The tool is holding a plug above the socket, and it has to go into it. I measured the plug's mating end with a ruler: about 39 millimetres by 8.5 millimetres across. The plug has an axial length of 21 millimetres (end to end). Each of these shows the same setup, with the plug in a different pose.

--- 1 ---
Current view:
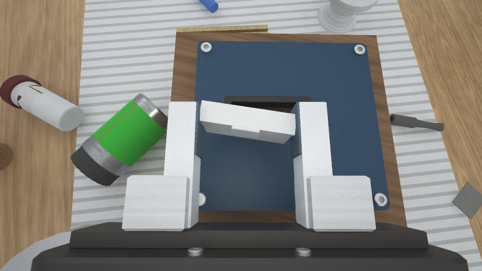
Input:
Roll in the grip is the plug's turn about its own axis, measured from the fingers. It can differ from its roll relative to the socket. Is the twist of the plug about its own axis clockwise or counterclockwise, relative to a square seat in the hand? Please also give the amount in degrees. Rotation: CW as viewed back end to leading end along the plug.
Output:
clockwise, 9°
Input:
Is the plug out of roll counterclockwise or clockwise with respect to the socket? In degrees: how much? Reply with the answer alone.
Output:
clockwise, 9°
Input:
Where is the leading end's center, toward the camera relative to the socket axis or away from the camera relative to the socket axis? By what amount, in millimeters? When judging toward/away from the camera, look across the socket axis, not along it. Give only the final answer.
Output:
toward, 14.8 mm
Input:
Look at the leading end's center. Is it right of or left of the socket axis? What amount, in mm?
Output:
left, 8.1 mm
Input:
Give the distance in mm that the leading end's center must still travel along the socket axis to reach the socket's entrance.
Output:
3.2 mm

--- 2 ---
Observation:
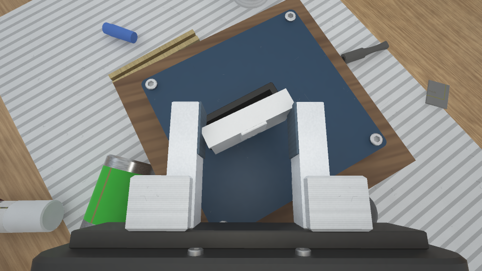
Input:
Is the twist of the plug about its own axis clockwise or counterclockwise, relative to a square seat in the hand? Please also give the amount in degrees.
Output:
counterclockwise, 26°
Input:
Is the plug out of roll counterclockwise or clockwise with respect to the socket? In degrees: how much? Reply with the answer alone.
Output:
clockwise, 2°
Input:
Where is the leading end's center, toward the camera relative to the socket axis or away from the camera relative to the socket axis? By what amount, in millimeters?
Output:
toward, 9.3 mm
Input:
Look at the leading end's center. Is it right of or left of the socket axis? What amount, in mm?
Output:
right, 3.4 mm
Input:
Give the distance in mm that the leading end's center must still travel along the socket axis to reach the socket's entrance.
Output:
2.2 mm

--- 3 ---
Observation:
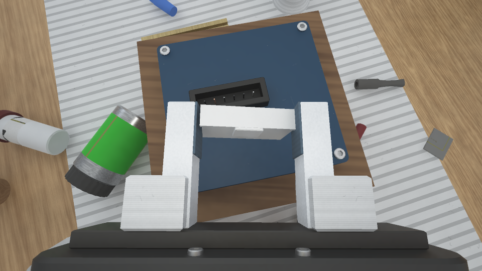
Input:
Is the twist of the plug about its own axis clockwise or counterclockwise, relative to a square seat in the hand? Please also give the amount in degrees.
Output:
0°
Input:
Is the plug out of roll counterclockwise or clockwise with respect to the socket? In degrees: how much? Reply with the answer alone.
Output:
clockwise, 11°
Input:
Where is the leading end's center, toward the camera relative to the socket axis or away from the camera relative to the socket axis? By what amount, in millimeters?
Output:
toward, 26.2 mm
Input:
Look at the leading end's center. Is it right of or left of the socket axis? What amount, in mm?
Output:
right, 5.7 mm
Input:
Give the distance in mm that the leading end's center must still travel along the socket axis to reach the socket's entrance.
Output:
16.4 mm

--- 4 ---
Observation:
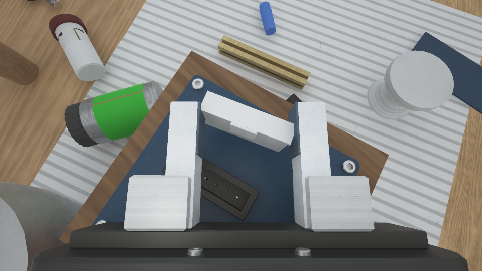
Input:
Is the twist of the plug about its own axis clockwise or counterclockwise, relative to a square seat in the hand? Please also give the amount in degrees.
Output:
clockwise, 21°
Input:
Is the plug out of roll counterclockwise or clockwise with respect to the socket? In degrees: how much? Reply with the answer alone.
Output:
counterclockwise, 9°
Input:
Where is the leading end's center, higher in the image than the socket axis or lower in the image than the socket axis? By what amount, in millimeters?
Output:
higher, 25.2 mm
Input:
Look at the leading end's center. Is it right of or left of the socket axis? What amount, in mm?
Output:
right, 16.8 mm
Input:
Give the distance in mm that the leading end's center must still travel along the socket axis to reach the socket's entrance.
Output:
Can't tell exactly when looking along the axis: roughly 0 to 5 mm. A side view would help.

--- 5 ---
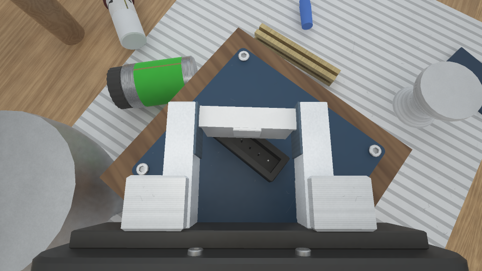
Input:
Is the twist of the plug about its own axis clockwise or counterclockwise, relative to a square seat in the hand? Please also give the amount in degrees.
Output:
clockwise, 2°
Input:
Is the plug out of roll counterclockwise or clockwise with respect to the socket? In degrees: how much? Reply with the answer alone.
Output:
counterclockwise, 37°
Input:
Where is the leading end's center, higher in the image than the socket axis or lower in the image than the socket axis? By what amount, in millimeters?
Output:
higher, 5.1 mm
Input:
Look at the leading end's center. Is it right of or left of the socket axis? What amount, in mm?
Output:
right, 0.2 mm
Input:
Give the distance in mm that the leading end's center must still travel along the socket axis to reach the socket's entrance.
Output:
Can't tell exactly when looking along the axis: roughly 0 to 11 mm. A side view would help.

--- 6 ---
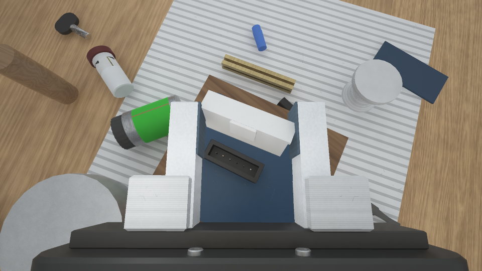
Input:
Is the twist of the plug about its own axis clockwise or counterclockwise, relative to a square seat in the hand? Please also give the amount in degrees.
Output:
clockwise, 23°
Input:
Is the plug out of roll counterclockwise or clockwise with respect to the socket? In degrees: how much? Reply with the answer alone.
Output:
counterclockwise, 3°
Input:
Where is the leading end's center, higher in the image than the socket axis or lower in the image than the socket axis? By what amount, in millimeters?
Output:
higher, 5.0 mm
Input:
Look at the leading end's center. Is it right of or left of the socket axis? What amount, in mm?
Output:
right, 8.5 mm
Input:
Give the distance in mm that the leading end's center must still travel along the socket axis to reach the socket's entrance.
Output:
Can't tell exactly when looking along the axis: roughly 53 to 73 mm. A side view would help.

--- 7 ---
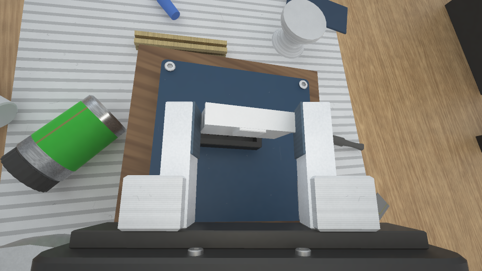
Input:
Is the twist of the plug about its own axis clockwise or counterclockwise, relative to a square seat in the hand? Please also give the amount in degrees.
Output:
clockwise, 1°
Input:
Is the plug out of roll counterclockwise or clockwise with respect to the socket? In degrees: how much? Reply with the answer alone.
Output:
counterclockwise, 1°
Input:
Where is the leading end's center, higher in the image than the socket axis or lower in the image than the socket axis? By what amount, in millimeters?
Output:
lower, 3.8 mm
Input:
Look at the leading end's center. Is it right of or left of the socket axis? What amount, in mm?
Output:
right, 2.7 mm
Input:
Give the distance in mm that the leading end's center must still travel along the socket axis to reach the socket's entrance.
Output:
23.3 mm

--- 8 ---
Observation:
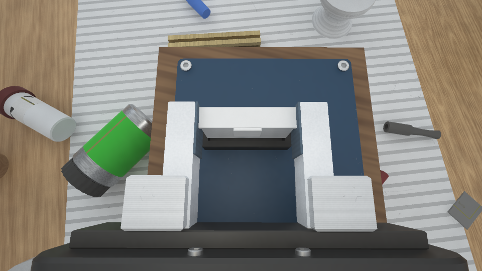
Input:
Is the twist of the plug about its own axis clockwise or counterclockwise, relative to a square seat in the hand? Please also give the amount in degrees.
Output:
0°
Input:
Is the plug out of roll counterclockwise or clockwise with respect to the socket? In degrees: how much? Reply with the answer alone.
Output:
0°
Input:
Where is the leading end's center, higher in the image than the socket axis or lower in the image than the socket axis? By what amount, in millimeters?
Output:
0.0 mm
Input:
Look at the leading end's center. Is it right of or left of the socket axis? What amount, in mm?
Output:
0.0 mm
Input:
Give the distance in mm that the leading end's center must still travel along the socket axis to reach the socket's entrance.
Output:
Can't tell exactly when looking along the axis: roughly 0 to 8 mm. A side view would help.
